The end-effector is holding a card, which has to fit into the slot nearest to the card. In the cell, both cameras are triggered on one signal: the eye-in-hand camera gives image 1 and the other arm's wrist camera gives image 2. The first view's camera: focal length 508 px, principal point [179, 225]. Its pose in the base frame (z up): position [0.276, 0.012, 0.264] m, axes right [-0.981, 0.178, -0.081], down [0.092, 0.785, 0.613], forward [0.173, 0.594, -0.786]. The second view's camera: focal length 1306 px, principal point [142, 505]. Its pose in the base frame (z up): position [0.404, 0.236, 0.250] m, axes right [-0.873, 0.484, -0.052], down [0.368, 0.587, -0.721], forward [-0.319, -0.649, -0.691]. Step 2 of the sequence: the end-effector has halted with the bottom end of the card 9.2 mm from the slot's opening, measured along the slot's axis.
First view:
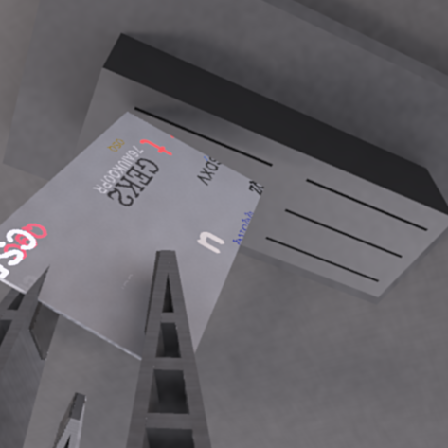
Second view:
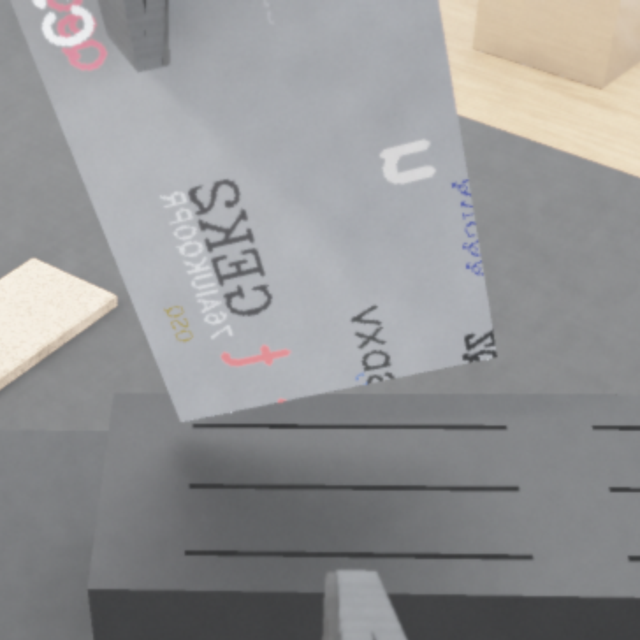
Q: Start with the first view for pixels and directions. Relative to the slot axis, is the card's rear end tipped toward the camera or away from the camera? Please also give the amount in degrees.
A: 2 deg toward
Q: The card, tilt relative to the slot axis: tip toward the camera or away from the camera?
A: away
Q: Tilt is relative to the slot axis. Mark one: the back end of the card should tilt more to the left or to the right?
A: right
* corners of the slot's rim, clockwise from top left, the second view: [198, 423], [500, 425], [501, 429], [198, 428]
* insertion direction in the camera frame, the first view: [0.08, -0.61, 0.79]
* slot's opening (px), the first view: [205, 137]
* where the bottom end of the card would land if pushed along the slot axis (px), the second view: [331, 431]
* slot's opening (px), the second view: [348, 426]
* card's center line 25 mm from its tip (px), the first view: [170, 184]
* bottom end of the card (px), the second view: [334, 389]
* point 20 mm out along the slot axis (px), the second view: [355, 333]
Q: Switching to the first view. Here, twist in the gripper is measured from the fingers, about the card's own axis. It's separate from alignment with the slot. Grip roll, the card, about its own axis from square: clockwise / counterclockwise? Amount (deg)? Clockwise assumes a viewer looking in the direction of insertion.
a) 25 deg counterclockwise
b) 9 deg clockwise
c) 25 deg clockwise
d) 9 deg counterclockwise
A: c
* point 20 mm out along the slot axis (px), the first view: [202, 166]
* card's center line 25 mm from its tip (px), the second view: [301, 273]
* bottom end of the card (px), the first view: [195, 150]
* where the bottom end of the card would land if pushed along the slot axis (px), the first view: [196, 137]
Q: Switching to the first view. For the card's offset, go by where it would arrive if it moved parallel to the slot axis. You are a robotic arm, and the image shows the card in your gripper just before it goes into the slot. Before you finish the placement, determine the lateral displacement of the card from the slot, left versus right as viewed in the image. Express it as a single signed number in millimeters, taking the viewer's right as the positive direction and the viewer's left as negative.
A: -3 mm
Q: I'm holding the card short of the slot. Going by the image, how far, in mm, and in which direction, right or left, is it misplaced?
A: 3 mm, left
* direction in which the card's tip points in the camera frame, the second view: [0.31, 0.66, 0.68]
